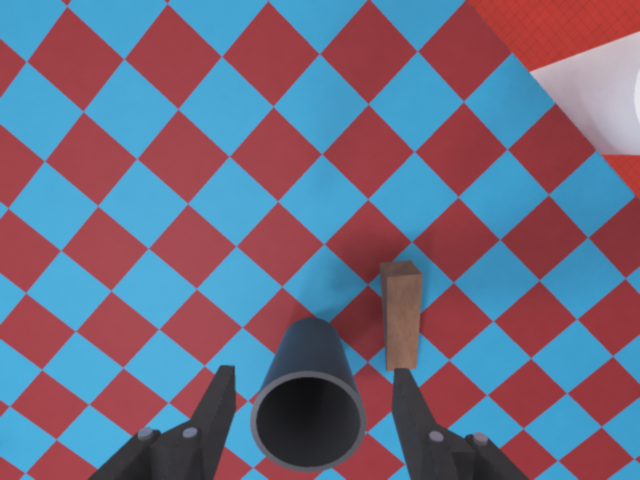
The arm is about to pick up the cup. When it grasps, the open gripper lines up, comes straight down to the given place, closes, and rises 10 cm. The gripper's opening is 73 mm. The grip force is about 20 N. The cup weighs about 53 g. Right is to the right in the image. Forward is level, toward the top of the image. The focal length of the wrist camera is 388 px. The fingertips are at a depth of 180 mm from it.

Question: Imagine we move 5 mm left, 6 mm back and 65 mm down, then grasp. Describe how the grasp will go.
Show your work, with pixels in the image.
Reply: Open fingertips: (249, 335) and (365, 337)
Their height above the table: 55 mm
Way in: clear.
The fingers overlap it by 36 mm from their tips.
They meet a corner or a slope.
That's too steep for friction to hold.
Answer: It slips out as the fingers close.

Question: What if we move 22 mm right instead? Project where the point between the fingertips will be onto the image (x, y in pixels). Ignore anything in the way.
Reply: (362, 388)

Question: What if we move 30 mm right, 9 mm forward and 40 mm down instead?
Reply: (368, 331)

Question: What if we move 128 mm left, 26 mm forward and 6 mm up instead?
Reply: (18, 344)

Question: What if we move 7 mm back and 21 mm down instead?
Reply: (314, 377)

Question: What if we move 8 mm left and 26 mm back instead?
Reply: (297, 436)

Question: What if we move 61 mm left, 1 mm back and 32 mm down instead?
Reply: (203, 354)

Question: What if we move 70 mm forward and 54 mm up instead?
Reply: (311, 286)
